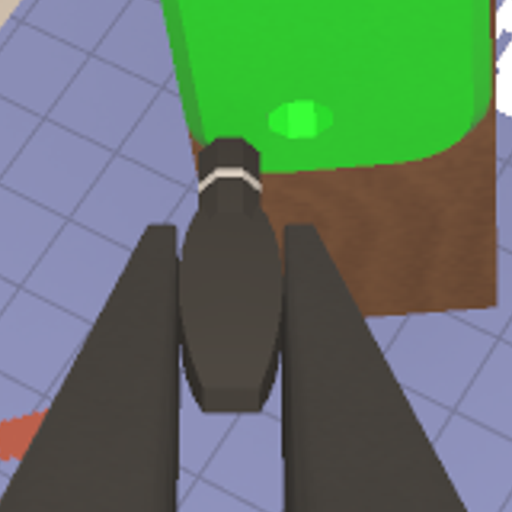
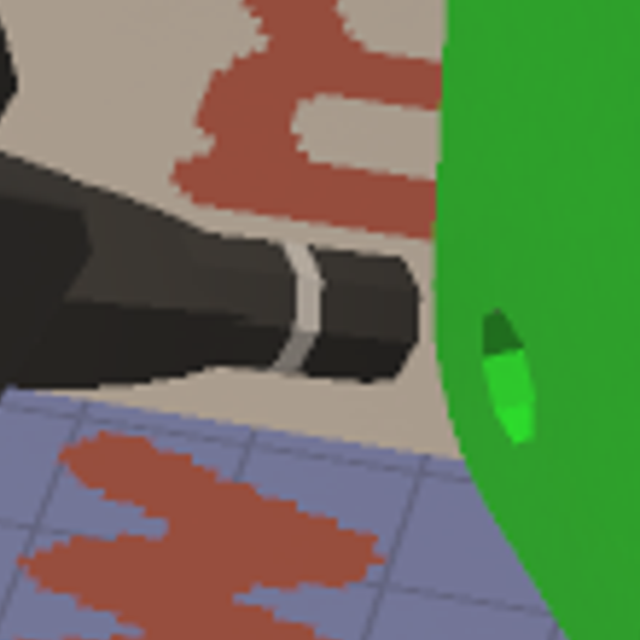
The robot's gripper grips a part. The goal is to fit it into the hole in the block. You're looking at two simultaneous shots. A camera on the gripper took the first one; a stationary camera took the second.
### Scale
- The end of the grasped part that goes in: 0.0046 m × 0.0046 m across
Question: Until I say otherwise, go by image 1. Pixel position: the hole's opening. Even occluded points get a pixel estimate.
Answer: (300, 119)
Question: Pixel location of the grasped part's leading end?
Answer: (229, 160)
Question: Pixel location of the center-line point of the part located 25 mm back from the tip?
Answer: (231, 376)
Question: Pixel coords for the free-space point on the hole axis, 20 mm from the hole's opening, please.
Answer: (314, 356)
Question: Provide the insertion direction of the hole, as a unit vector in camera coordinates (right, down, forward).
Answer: [-0.04, -0.89, 0.46]
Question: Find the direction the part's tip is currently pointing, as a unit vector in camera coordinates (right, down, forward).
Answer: [0.00, -0.64, 0.76]
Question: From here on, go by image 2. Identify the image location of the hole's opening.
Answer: (507, 376)
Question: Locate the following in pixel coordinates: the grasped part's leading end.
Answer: (387, 321)
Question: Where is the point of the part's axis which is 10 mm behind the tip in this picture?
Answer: (154, 292)
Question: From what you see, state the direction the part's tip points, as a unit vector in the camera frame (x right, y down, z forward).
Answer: [0.87, 0.04, 0.49]
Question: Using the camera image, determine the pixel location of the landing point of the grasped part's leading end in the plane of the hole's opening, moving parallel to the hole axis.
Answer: (450, 306)
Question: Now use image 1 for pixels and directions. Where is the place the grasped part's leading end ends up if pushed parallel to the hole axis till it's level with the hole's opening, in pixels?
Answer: (228, 132)
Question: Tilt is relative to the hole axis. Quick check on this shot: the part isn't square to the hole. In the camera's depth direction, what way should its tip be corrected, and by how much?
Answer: Toward the camera, 23°
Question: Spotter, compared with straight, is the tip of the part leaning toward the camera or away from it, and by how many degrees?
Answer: Away from the camera, 23°
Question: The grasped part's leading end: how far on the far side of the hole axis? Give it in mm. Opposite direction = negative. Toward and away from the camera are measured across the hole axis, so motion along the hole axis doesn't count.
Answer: +1.2
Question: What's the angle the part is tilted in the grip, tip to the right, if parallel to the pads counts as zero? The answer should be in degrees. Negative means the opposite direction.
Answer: 0
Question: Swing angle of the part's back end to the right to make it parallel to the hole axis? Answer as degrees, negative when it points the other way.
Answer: +1
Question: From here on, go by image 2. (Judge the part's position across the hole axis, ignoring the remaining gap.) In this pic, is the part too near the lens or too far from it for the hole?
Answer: Too far
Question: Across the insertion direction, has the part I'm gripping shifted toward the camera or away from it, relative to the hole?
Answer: It has shifted away from the camera.
